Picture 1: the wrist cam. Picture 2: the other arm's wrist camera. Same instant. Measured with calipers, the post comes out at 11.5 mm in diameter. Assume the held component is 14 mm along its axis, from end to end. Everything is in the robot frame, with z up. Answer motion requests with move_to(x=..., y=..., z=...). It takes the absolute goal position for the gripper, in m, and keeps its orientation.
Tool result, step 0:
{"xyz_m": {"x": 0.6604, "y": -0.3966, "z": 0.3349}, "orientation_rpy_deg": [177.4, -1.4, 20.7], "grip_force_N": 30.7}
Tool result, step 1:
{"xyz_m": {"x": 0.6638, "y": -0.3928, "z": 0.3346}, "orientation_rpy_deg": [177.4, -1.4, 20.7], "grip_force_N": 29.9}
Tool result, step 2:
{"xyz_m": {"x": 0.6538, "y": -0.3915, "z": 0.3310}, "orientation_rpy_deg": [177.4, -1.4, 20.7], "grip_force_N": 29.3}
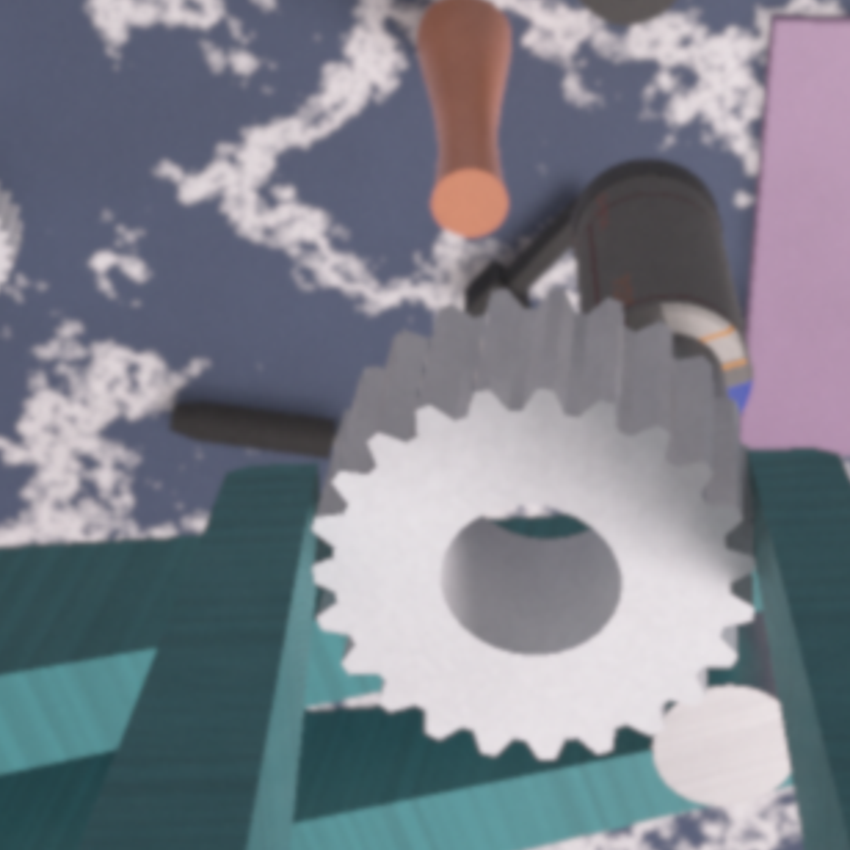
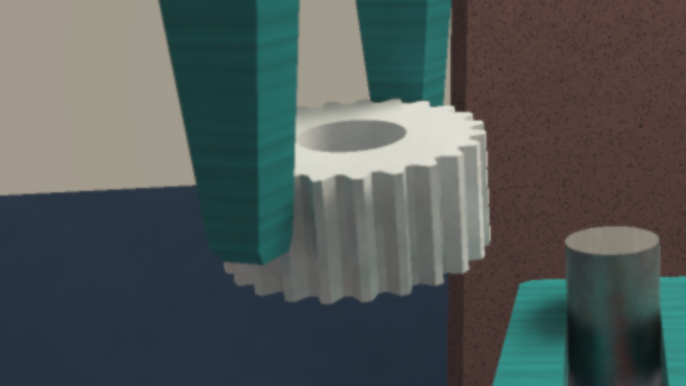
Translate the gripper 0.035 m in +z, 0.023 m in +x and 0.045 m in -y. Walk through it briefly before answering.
Now at {"x": 0.6538, "y": -0.3915, "z": 0.3310}
Move by {"x": 0.0230, "y": -0.0450, "z": 0.0350}
x: 0.6538 + 0.0230 = 0.6768
y: -0.3915 - 0.0450 = -0.4365
z: 0.3310 + 0.0350 = 0.3660
Answer: move_to(x=0.6768, y=-0.4365, z=0.3660)
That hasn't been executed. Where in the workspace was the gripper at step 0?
{"x": 0.6604, "y": -0.3966, "z": 0.3349}
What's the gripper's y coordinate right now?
-0.3915
